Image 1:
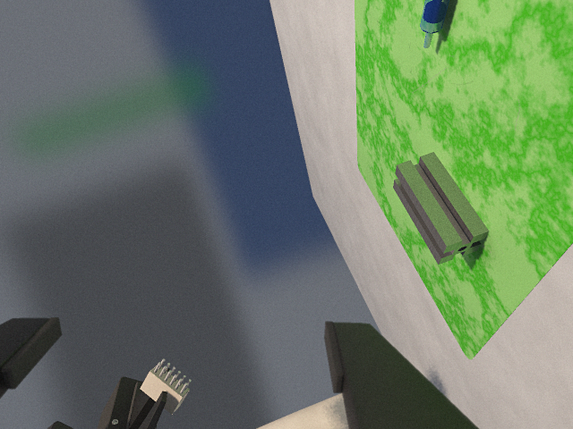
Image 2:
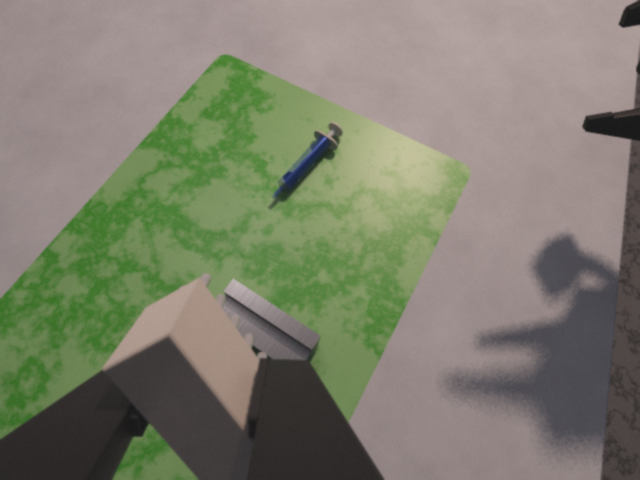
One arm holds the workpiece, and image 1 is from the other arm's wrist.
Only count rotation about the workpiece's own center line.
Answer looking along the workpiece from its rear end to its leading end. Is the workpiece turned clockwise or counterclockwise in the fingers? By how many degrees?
Counterclockwise, 30.8°
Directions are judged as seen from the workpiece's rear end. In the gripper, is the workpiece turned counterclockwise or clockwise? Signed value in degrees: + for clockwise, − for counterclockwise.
-30.8
